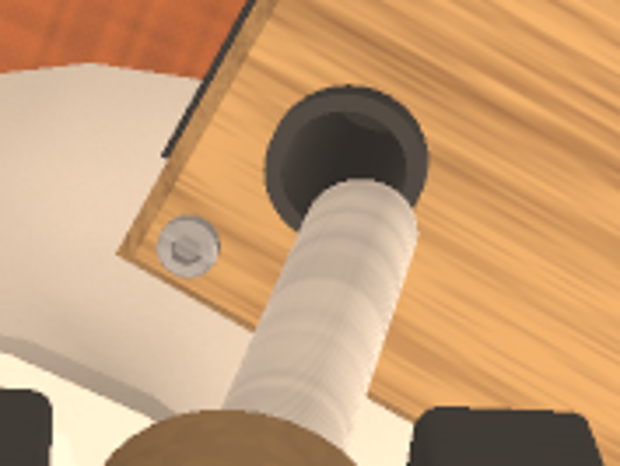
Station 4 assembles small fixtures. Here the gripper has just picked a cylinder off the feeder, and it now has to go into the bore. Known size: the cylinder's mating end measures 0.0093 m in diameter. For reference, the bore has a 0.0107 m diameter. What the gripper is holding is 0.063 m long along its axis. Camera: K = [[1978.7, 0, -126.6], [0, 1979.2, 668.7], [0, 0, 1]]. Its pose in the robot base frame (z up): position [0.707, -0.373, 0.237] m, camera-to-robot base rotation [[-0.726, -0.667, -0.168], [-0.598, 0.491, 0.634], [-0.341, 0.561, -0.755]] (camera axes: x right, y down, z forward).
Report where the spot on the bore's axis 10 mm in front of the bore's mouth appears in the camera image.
[323, 217]

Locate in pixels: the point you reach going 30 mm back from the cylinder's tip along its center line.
[294, 402]

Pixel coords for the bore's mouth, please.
[343, 172]

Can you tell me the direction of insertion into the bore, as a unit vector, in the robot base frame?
[0.00, 0.00, -1.00]

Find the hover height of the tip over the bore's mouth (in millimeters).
6.8 mm

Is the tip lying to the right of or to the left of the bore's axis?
Right

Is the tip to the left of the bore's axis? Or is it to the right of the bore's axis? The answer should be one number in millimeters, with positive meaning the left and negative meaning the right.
-3.3

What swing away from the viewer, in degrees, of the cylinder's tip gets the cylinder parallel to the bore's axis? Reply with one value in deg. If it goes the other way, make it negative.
1

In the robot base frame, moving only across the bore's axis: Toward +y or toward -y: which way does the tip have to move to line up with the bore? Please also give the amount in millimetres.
+y, 0.1 mm

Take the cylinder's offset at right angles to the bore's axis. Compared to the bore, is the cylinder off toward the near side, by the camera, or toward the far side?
Toward the far side, 1.6 mm.

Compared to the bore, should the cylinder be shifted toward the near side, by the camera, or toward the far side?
Toward the near side, 1.6 mm.

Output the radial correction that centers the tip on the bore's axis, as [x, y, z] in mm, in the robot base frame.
[3.6, 0.1, 0.0]

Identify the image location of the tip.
[360, 232]

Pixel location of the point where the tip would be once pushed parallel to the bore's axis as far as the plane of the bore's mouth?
[372, 201]
